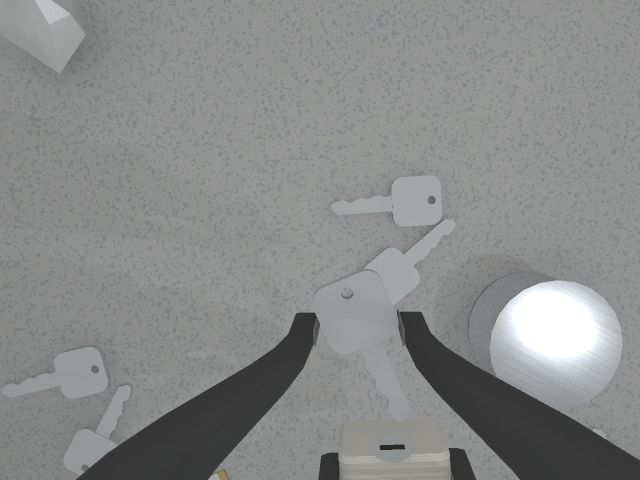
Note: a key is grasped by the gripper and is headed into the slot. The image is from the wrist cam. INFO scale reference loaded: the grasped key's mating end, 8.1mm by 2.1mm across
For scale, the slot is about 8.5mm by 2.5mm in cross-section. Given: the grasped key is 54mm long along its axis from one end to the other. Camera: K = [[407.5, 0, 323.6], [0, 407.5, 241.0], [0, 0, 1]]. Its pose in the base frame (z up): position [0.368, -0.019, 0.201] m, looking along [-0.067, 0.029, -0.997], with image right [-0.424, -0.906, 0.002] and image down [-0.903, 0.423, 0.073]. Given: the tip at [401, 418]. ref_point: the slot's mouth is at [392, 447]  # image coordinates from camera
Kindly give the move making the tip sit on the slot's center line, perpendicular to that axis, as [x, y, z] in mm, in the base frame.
[1.2, 3.9, 1.3]
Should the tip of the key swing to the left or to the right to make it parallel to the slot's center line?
Left
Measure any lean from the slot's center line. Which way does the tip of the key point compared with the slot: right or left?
Right
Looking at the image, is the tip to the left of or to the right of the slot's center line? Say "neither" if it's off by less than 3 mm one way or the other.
Right
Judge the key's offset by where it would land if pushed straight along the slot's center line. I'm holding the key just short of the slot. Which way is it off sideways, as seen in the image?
Right.
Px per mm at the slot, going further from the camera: 2.0
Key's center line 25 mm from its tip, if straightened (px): [396, 350]
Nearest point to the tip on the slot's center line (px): [390, 422]
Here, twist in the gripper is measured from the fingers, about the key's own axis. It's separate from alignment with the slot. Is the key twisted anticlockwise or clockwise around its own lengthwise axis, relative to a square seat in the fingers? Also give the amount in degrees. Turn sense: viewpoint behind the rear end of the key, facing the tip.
5° anticlockwise
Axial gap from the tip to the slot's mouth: 9.6 mm
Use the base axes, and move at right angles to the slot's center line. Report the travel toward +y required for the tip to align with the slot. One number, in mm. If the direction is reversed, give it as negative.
3.9
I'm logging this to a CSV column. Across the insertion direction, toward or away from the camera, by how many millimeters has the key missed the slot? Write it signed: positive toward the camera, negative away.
-1.9
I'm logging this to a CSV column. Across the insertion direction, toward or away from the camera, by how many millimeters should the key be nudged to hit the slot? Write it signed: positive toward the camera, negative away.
1.9
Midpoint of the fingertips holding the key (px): [358, 317]
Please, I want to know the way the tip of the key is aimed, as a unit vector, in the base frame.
[-1.00, 0.03, -0.08]
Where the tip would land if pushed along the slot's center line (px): [403, 443]
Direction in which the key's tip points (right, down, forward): [0.39, 0.91, 0.15]
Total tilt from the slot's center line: 17°
